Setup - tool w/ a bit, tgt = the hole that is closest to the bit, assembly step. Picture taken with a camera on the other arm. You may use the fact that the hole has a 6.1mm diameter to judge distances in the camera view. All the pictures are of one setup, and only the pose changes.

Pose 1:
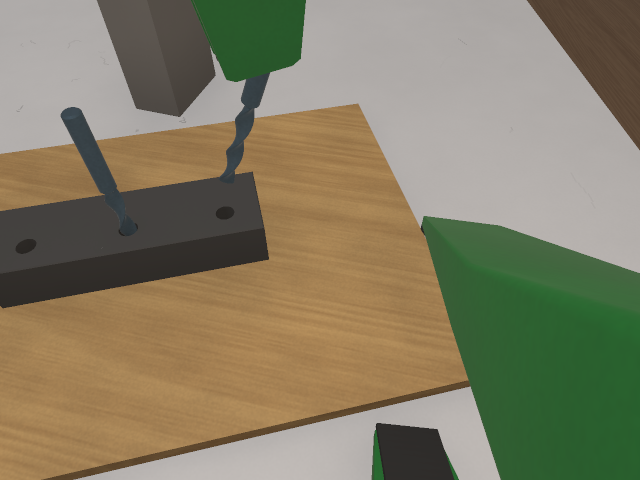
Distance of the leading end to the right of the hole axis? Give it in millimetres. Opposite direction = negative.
2.7

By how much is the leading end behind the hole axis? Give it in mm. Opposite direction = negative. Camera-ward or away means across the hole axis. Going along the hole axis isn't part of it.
2.4

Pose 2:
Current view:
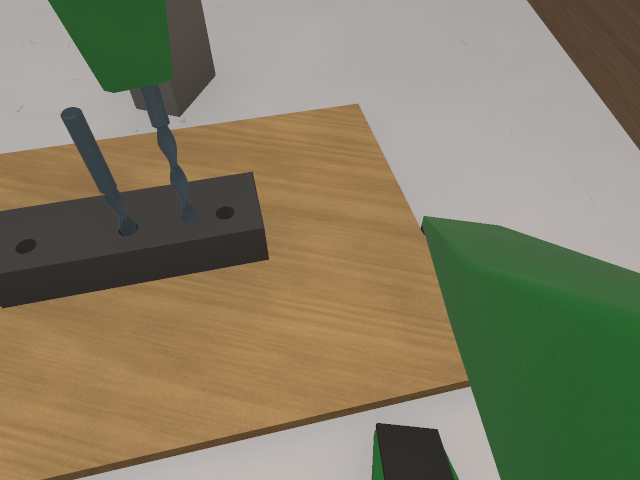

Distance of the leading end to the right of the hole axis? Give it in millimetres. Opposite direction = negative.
-11.1

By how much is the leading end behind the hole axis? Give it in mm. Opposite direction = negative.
-0.4

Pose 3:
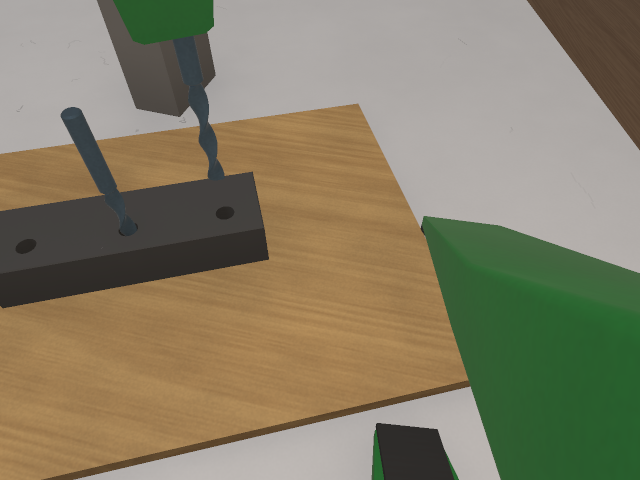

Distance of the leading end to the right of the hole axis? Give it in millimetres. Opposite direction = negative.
0.0

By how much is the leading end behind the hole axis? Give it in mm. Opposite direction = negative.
0.0

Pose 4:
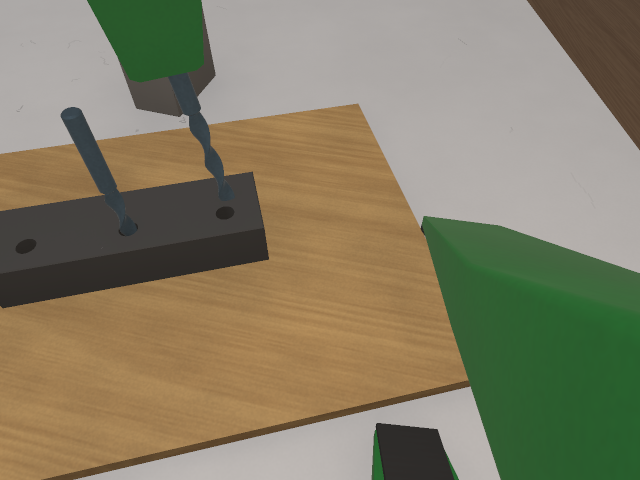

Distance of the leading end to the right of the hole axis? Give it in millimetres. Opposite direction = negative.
1.8

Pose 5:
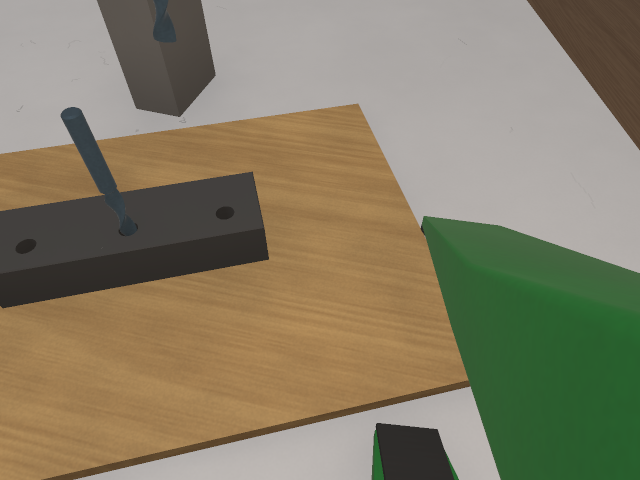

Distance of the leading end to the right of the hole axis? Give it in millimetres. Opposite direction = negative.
-4.1

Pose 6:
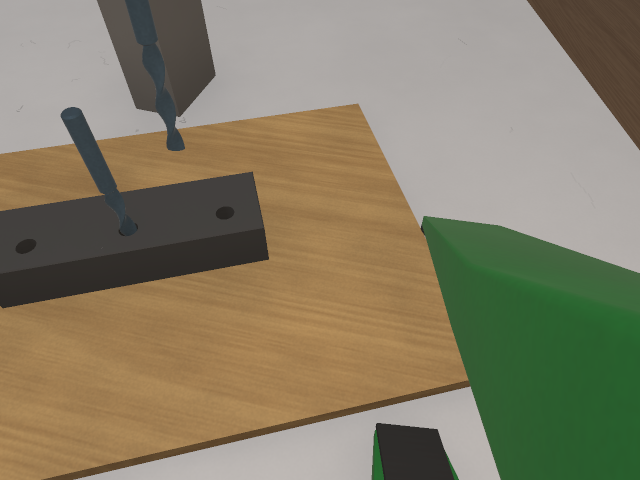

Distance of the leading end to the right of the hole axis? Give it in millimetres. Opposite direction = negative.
-9.1

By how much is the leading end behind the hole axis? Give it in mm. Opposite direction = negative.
6.0

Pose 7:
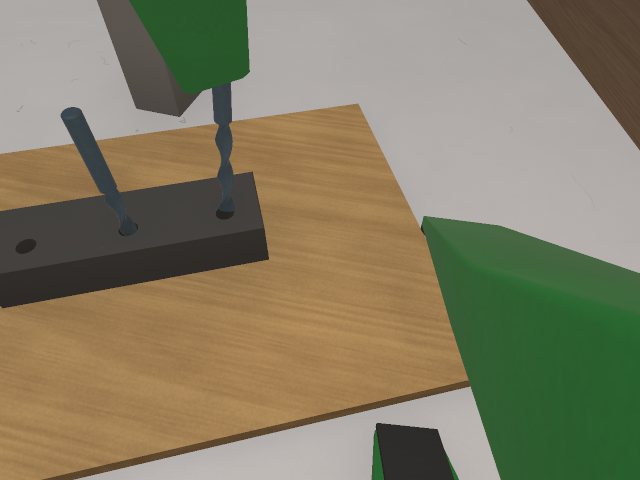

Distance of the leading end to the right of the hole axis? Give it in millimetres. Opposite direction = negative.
0.9

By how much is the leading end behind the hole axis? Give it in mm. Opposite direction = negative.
0.9

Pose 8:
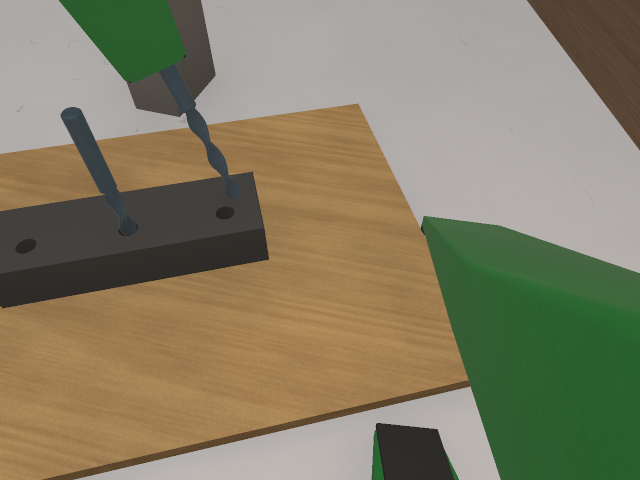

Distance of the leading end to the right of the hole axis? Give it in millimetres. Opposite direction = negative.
4.7

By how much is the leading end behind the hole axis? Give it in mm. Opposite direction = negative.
5.2
